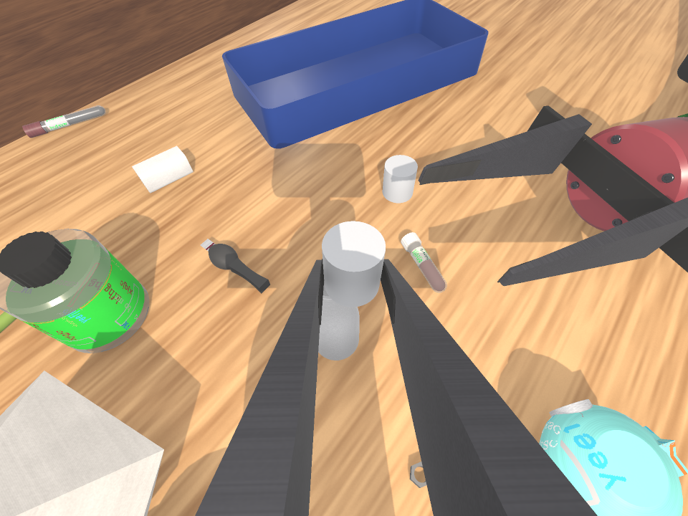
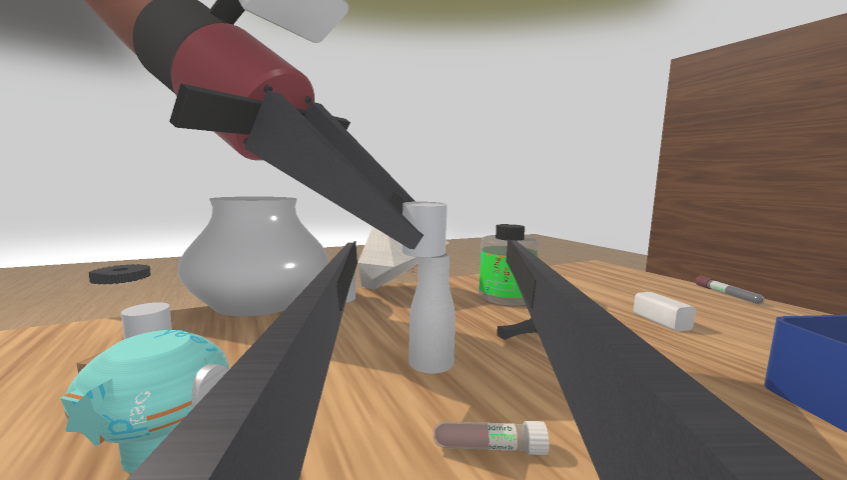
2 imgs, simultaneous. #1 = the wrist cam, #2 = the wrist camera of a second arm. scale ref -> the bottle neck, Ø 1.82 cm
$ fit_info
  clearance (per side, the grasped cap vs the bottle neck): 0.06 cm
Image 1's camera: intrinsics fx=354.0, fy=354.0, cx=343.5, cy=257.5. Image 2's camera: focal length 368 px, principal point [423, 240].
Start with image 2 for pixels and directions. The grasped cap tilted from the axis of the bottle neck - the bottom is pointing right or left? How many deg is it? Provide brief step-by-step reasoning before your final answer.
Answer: Bottom at [423, 252]
20 mm back along its center line: [424, 216]
If it were straight, that would be at [424, 216]
The difference has a component of 0.2 px right
At about 1.81 px/mm, that's 0.2 / 1.81 = 0.1 mm
Its tail end leans asin(0.1 / 20) = 0° that way
Answer: 0 degrees
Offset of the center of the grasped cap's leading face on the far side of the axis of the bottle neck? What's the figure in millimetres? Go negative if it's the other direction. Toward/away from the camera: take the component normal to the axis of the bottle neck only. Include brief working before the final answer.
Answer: Image 2: bottom at [423, 252], bottle neck at [434, 254]
Image 1: bottom at [351, 282], bottle neck at [329, 281]
Let g be the gap along the axis, d the offset away from image 2's camera, and s the offset to the right in image 2
s ≈ -5.9 mm
In image 2 it looks 0.9 mm out along the axis: 0.98 g + 0.2 d = 0.9
In image 1 it looks 9.6 mm across the axis (right is positive): -0.96 d - 0.26 s = 9.6
Solving: g = 2.6 mm, d = -8.4 mm
Answer: -8.4
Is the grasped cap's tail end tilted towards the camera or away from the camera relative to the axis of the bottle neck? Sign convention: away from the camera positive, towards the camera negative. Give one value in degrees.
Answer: -2
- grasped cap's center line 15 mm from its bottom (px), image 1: [352, 263]
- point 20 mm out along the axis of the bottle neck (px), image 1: [326, 256]
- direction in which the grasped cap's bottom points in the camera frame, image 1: [-0.01, 0.58, 0.81]
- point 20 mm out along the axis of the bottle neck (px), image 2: [434, 219]
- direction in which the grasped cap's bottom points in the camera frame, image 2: [-0.03, 0.98, 0.20]
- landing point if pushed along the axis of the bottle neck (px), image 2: [423, 256]
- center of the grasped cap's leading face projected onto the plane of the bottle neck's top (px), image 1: [351, 285]
